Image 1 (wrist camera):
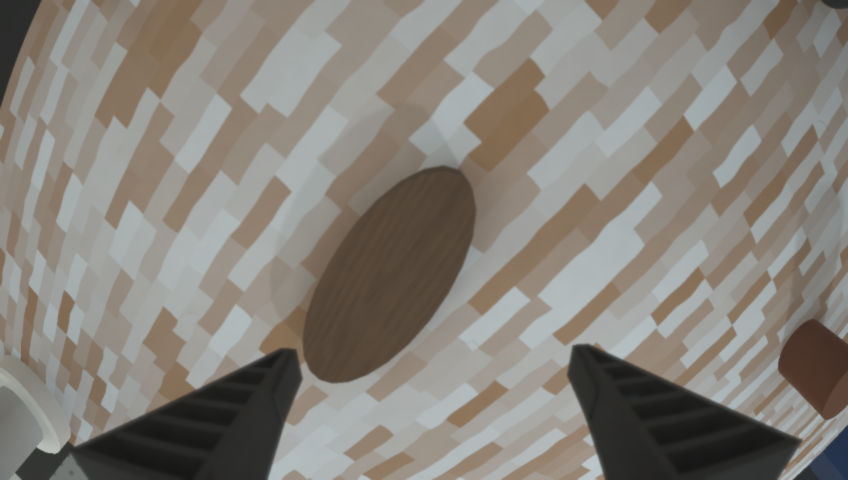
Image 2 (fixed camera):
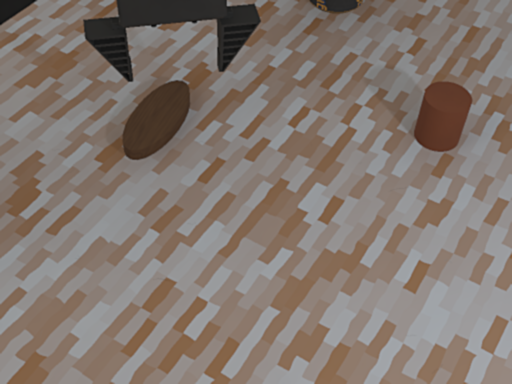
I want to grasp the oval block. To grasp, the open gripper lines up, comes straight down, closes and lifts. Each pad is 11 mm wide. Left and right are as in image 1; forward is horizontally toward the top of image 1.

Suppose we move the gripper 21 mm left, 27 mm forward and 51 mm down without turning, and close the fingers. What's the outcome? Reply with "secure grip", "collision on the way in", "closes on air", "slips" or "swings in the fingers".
secure grip
